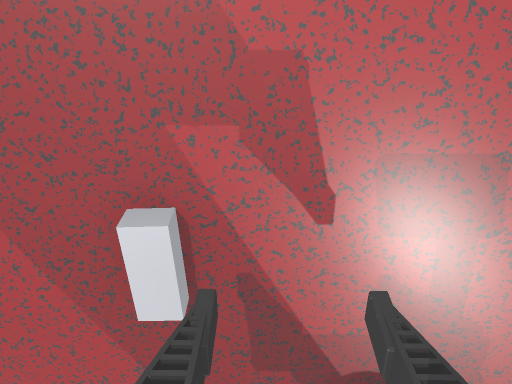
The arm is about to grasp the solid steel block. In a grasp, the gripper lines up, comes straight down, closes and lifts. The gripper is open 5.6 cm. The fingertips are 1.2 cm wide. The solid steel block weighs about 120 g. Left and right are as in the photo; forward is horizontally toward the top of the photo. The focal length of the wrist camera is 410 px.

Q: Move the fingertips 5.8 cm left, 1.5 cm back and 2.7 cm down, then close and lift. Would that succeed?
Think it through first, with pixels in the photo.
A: Open fingertips: [99, 284] and [221, 285]
Their height above the table: 0.5 cm
Way in: clear.
The fingers overlap it by 0.9 cm from their tips.
Width at the pads: 2.0 cm
Once gripped, the pads press on it head-on.
Weight: about 120 g
Center of mass: [156, 266], 1.2 cm horizontally from the middle of where it's gripped
The pads can hold that.
Answer: Yes.

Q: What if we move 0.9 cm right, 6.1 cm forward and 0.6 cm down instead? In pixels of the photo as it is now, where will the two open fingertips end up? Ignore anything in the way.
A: [239, 146] and [414, 147]
